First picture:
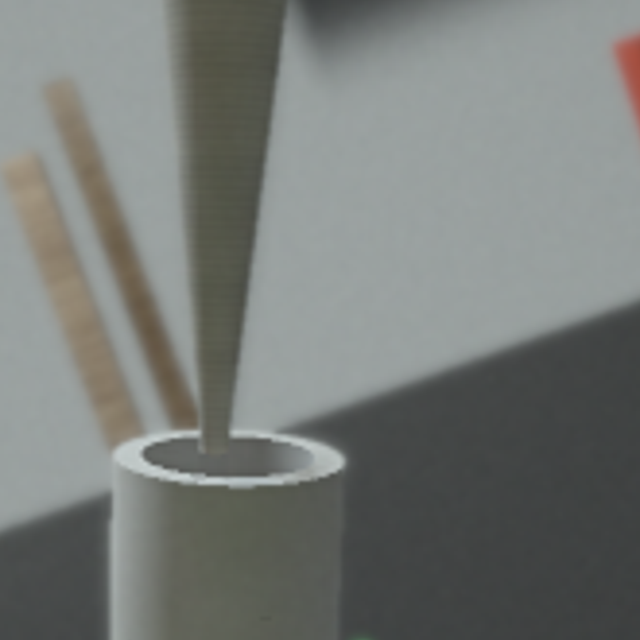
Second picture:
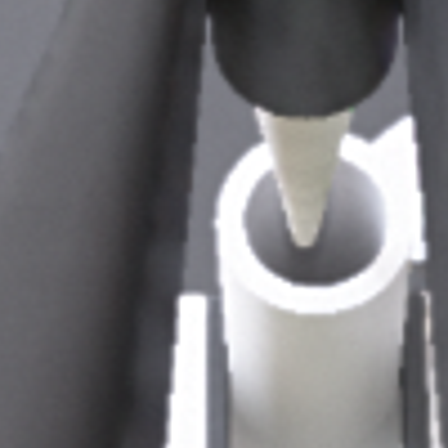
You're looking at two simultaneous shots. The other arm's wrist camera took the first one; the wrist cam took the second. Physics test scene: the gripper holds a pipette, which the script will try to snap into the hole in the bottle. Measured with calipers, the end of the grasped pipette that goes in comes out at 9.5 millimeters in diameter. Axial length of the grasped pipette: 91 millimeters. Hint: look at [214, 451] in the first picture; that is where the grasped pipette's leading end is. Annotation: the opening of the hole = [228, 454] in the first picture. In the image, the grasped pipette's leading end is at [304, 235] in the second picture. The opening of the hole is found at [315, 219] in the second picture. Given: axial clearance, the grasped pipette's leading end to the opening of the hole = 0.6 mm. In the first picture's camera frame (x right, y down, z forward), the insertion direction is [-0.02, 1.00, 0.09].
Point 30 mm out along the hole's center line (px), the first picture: [238, 25]
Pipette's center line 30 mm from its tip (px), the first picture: [224, 12]
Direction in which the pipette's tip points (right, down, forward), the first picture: [-0.02, 1.00, 0.09]
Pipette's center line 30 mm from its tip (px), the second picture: [304, 72]
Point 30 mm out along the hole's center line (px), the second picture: [317, 55]
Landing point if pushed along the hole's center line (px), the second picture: [304, 238]
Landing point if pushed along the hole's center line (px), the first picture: [213, 460]
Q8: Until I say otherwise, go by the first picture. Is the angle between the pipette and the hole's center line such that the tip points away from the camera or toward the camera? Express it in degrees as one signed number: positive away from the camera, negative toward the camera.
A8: 0
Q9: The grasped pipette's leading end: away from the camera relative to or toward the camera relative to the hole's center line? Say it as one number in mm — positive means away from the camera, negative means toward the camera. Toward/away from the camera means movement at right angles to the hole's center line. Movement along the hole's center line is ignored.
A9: -1.7
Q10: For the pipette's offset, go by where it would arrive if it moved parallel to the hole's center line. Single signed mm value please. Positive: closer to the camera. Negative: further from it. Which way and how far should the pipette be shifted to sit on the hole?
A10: -1.7
